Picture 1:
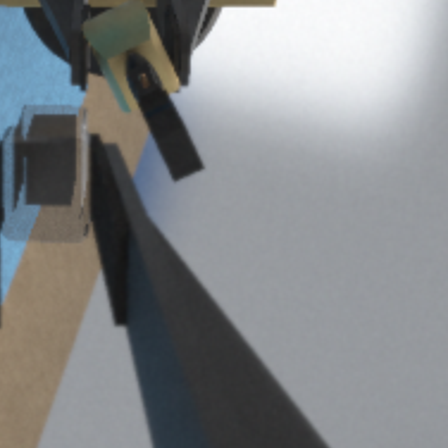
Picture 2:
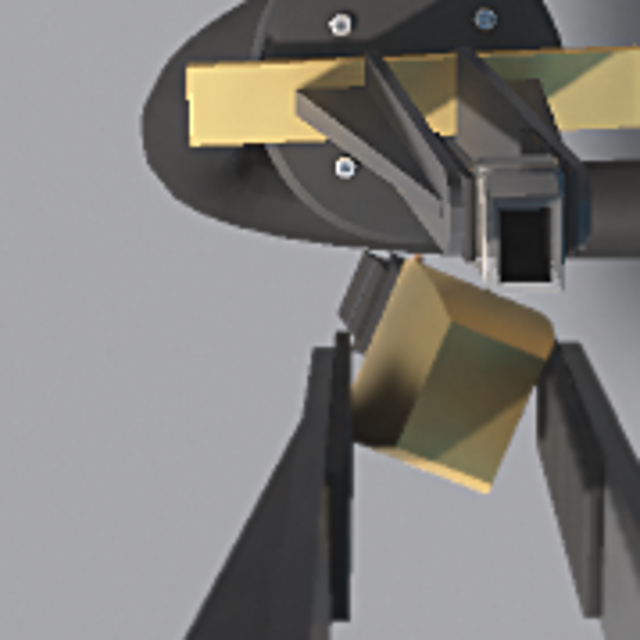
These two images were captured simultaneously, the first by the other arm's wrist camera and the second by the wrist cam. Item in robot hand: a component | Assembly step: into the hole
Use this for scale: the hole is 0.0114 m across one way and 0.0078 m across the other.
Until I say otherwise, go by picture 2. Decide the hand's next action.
Swing the component's tail end 10° left and 6° down in the image, pivoting on its leading end. Twist it 25° counterclockwise, as seen from its tail end. Shift the component 22.7 mm right and 4.8 mm up in the image. Then guide it straight in.
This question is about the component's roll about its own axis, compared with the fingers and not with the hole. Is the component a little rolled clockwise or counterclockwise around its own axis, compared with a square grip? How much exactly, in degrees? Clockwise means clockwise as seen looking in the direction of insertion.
25° clockwise
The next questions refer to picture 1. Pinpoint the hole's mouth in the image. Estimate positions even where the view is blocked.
(55, 144)
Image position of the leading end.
(180, 155)
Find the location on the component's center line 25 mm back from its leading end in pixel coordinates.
(155, 104)
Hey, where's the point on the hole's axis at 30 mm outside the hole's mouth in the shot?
(66, 98)
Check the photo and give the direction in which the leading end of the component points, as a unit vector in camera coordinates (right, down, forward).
[0.06, 0.36, -0.93]
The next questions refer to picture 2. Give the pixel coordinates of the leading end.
(370, 289)
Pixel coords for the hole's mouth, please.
(525, 245)
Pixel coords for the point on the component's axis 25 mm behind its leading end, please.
(398, 320)
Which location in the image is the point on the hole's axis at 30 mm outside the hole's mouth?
(541, 303)
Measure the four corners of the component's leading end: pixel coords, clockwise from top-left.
(363, 251), (402, 267), (376, 326), (338, 311)
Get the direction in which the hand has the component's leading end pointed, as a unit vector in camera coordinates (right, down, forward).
[-0.12, -0.13, 0.98]
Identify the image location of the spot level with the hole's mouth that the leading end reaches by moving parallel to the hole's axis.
(371, 275)
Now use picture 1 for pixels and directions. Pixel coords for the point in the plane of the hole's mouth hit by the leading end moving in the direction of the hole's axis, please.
(181, 169)
